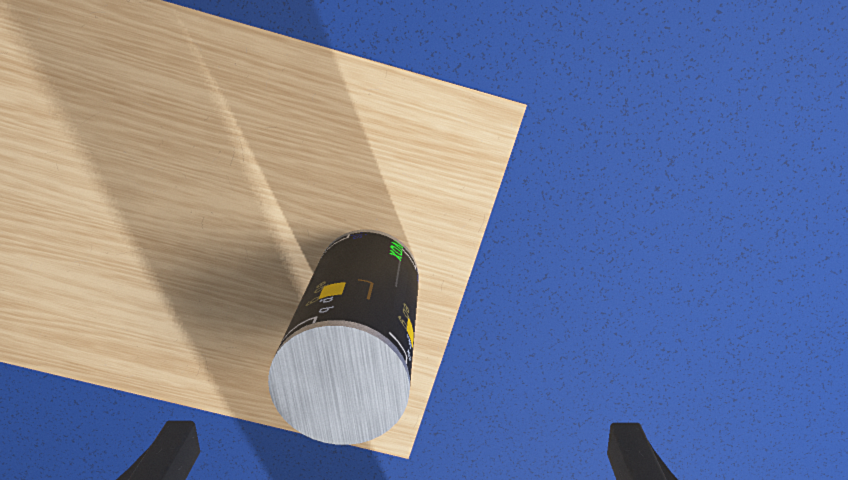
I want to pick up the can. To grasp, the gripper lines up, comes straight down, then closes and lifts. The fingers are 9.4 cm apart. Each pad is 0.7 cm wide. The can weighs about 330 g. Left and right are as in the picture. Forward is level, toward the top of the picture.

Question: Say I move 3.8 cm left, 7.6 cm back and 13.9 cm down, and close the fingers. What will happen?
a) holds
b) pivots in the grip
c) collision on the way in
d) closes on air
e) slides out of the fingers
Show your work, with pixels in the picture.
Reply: Open fingertips: [248, 370] and [439, 370]
Their height above the table: 10.6 cm
Way in: clear.
The fingers overlap it by 1.6 cm from their tips.
Width at the pads: 6.5 cm
Once gripped, the pads press on it head-on.
Weight: about 330 g
Center of mass: [356, 322], 0.1 cm horizontally from the middle of where it's gripped
The pads can hold that.
Answer: a
